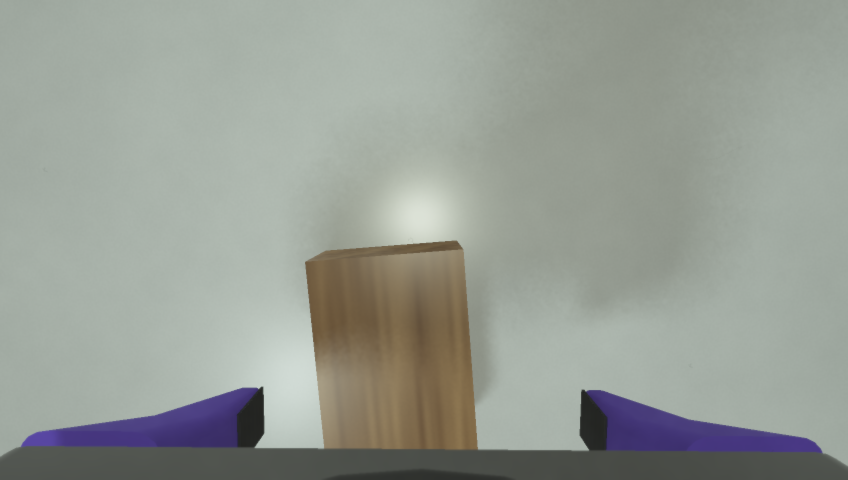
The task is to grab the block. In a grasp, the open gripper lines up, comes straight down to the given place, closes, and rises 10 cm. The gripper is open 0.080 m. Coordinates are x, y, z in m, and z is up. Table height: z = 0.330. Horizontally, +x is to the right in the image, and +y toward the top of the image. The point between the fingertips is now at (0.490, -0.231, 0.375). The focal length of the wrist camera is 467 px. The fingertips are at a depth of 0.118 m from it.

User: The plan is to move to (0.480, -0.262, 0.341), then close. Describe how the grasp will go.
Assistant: A finger catches its edge, and pushes it aside.

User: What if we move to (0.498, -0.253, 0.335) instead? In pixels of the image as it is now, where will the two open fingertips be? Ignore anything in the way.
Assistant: (328, 420) and (561, 422)

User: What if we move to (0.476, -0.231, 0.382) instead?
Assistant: (190, 424) and (528, 427)

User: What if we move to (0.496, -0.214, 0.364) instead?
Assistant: (295, 333) and (588, 336)

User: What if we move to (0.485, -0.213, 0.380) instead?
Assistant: (231, 347) and (569, 350)
